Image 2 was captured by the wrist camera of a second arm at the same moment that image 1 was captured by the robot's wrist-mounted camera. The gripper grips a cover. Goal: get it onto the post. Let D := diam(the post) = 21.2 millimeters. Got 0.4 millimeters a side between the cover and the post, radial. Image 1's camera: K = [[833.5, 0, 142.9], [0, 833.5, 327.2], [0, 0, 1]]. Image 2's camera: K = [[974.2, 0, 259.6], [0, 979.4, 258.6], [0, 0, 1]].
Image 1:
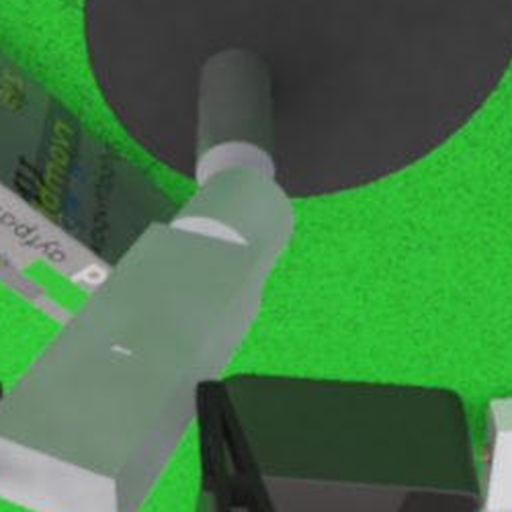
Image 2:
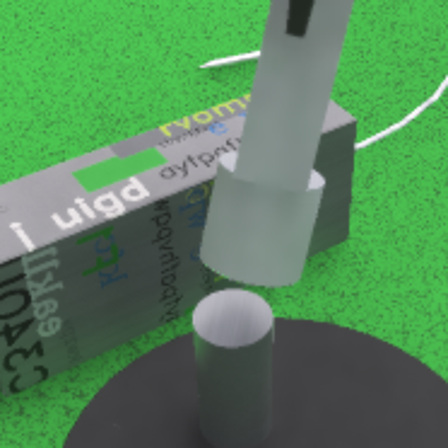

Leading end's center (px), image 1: (244, 213)
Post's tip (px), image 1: (235, 173)
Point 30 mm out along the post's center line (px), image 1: (235, 251)
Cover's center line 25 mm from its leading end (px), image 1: (206, 266)
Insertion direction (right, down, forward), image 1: [0.07, -0.77, 0.63]
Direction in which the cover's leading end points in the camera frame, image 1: [0.44, -0.58, 0.68]
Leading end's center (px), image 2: (250, 264)
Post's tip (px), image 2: (232, 317)
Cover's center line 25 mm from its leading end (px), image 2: (272, 168)
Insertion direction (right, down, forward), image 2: [0.00, 0.74, 0.67]
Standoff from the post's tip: 21 mm
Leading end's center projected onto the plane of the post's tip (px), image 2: (251, 325)
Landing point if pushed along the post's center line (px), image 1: (244, 158)

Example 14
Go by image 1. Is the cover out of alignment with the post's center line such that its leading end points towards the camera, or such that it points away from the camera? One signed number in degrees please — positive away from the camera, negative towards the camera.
+12

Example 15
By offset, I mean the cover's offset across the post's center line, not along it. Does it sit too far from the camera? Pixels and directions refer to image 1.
No.

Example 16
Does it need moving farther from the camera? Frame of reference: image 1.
Yes.

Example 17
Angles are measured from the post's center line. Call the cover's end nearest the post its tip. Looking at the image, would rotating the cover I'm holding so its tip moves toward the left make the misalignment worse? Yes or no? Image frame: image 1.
No

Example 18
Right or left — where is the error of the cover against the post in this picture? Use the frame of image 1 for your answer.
Right

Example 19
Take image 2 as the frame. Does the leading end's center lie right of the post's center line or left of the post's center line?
Right

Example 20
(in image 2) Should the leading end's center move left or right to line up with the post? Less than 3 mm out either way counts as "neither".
Left
